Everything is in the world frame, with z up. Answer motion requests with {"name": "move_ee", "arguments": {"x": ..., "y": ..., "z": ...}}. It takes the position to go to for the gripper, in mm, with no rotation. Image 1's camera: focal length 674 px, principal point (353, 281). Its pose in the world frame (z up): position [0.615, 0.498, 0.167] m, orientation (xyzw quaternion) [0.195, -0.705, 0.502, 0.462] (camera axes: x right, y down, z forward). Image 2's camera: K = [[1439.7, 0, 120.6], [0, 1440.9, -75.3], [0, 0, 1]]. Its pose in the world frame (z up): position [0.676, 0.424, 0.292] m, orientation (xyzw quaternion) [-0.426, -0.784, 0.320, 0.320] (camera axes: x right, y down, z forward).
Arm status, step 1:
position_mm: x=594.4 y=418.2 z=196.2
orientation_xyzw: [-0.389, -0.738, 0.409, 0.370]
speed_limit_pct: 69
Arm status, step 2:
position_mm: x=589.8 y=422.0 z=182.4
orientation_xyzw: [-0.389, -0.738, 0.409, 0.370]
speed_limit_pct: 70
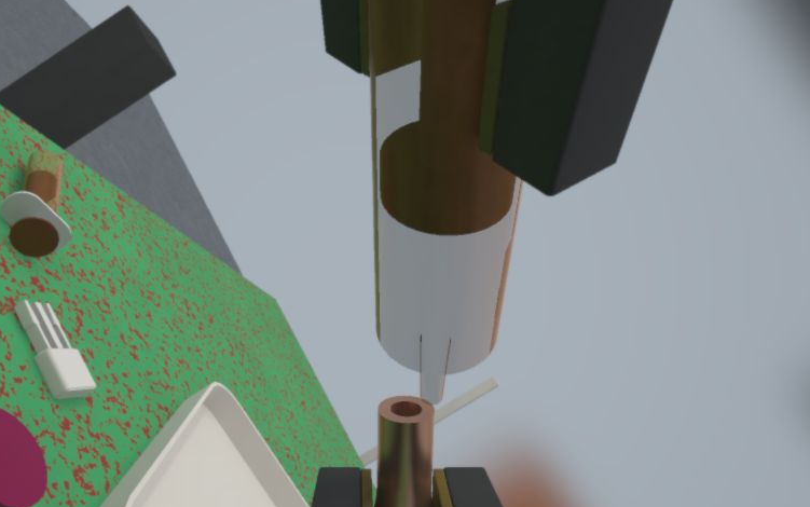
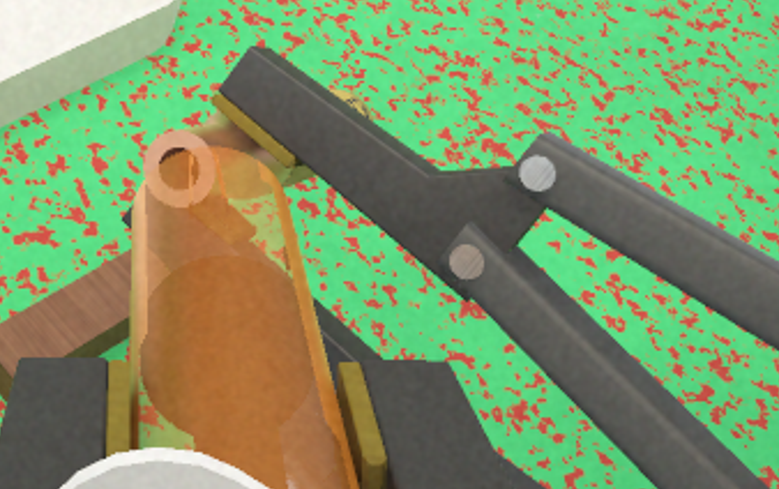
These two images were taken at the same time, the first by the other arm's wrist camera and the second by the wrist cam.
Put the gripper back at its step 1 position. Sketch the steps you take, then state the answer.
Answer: Now at x=589.8 y=422.0 z=182.4
Move by x=4.6 y=-3.8 z=13.8
x: 589.8 + 4.6 = 594.4
y: 422.0 - 3.8 = 418.2
z: 182.4 + 13.8 = 196.2
=> {"name": "move_ee", "arguments": {"x": 594.4, "y": 418.2, "z": 196.2}}

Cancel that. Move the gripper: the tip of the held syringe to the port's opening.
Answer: {"name": "move_ee", "arguments": {"x": 587.9, "y": 419.1, "z": 177.1}}

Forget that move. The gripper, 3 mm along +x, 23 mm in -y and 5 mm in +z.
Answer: {"name": "move_ee", "arguments": {"x": 592.8, "y": 399.0, "z": 187.4}}

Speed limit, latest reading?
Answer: 70%
